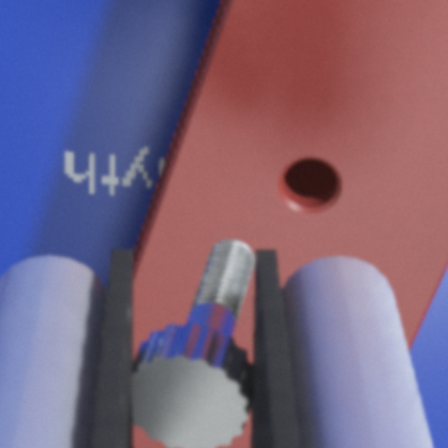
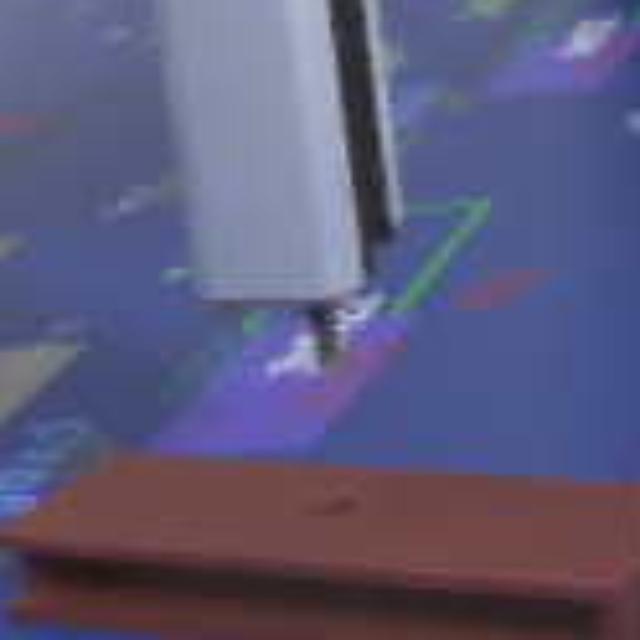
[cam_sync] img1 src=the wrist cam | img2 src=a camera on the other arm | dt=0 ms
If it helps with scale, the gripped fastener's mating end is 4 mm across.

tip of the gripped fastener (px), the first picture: [232, 257]
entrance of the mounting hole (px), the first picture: [310, 185]
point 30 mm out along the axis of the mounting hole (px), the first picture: [301, 370]
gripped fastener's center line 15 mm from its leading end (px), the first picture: [195, 372]
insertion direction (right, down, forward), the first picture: [0.04, -0.43, 0.90]
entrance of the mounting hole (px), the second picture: [331, 505]
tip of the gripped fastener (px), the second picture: [332, 368]
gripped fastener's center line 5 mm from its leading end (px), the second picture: [323, 330]
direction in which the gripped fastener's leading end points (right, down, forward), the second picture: [0.24, 0.97, 0.02]
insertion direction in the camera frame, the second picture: [0.18, 0.97, 0.17]
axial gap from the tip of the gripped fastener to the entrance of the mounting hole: 16 mm
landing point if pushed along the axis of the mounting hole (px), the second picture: [354, 486]
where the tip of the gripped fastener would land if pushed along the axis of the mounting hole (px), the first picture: [243, 169]
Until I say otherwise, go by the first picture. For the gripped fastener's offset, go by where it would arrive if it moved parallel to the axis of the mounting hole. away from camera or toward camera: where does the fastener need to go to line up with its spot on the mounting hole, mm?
away from camera, 1 mm
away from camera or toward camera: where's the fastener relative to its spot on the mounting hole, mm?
toward camera, 1 mm
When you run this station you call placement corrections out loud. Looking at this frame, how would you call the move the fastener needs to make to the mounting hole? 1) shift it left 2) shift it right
2
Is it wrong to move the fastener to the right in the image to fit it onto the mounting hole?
No
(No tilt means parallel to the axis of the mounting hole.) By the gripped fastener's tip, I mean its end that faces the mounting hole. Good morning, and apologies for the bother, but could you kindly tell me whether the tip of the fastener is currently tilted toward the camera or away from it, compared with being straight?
Toward
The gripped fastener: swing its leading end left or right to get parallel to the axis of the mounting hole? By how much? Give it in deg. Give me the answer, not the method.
left, 7°
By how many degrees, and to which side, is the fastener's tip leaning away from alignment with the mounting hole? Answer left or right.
7 degrees, right
